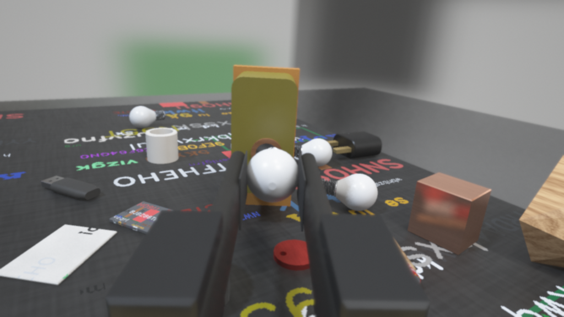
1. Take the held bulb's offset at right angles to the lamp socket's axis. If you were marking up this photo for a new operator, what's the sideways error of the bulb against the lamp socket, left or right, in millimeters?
Right, 4 mm
